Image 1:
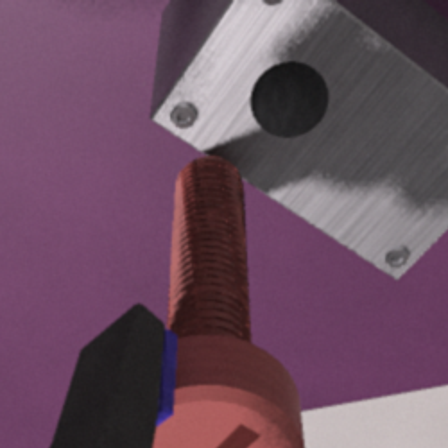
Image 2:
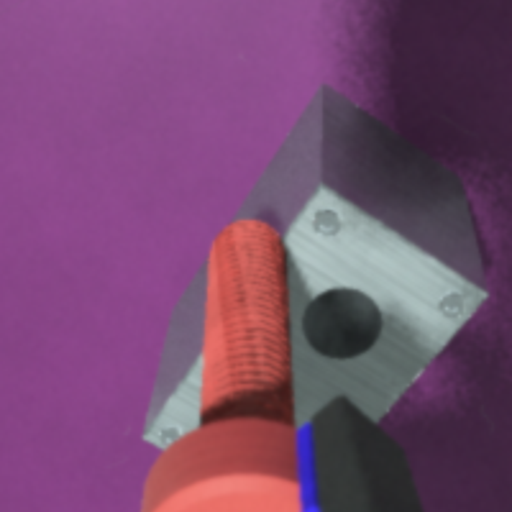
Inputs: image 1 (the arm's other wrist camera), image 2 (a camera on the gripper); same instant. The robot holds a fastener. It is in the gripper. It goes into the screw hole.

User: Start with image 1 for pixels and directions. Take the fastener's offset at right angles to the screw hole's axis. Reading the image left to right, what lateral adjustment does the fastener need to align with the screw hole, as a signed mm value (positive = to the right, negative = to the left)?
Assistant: +18.9 mm
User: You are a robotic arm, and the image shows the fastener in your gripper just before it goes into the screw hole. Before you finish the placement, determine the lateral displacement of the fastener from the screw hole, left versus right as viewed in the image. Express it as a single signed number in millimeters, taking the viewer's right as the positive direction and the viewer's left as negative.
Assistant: -18.9 mm
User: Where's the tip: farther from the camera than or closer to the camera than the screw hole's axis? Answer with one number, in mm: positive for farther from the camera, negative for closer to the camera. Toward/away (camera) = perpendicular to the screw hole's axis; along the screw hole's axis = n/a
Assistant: 18.2
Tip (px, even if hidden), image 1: [209, 186]
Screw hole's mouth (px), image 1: [289, 100]
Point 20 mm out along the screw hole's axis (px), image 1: [294, 142]
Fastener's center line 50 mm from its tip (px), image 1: [209, 301]
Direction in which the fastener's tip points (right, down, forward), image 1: [0.00, -0.65, 0.76]
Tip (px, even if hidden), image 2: [248, 254]
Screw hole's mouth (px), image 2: [342, 324]
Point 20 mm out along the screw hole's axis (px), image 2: [342, 371]
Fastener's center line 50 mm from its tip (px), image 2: [247, 383]
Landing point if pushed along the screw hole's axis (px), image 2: [249, 249]
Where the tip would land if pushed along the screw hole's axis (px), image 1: [209, 181]
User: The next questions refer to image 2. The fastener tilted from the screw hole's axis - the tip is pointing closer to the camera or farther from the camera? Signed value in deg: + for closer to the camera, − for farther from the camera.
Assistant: 0
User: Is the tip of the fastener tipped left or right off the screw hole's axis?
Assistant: Left
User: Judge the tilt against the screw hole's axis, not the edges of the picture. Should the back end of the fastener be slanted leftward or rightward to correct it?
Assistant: It should be slanted leftward.
